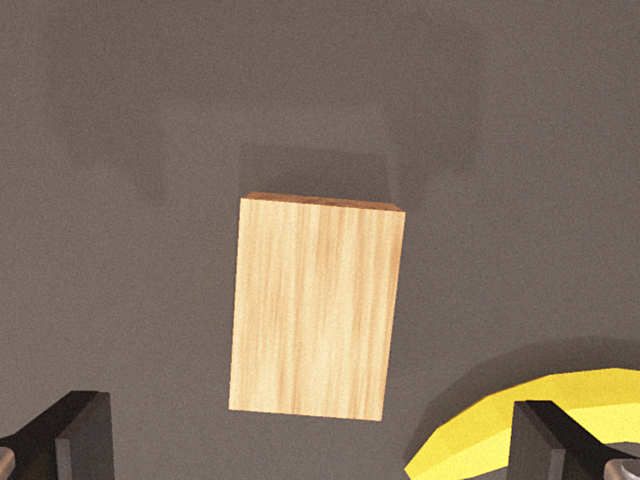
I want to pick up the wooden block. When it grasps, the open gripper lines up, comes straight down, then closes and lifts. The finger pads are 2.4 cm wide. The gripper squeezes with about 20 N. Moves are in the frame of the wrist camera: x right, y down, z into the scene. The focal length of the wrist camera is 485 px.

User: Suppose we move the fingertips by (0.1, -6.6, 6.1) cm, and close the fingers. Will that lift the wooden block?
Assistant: No.

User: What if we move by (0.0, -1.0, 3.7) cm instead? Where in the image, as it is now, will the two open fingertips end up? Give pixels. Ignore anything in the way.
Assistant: (173, 351) and (453, 357)

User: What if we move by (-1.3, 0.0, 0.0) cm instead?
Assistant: (47, 447) and (440, 455)

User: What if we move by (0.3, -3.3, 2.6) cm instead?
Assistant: (171, 267) and (478, 274)

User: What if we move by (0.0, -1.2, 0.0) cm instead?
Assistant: (114, 384) and (507, 392)

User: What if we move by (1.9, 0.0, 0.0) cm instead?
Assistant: (210, 447) and (603, 455)
